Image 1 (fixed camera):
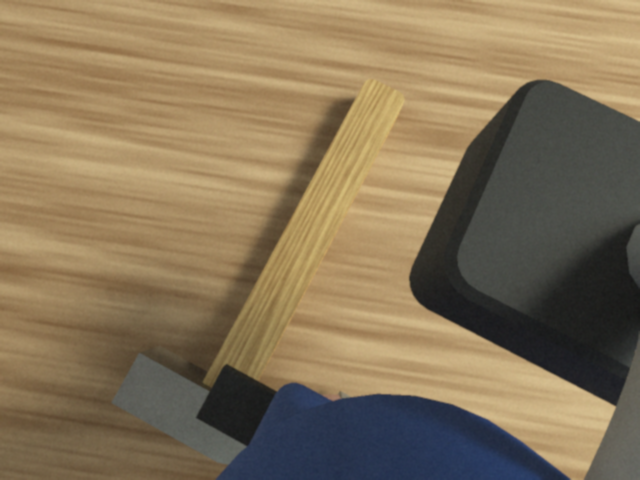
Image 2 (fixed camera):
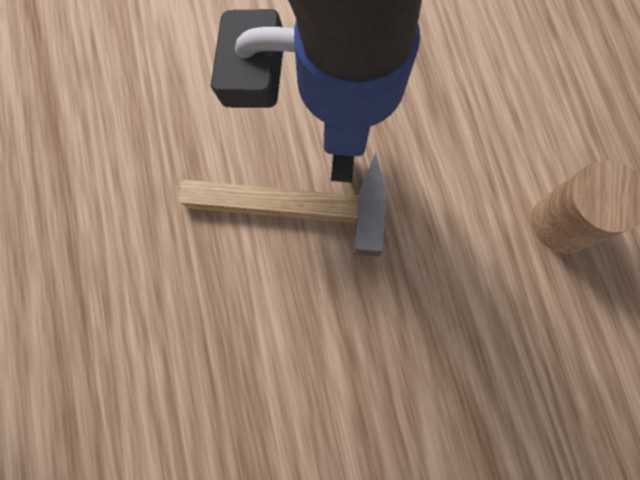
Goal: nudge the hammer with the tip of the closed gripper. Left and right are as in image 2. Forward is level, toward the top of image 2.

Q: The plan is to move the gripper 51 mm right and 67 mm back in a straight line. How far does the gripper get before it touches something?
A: About 22 mm
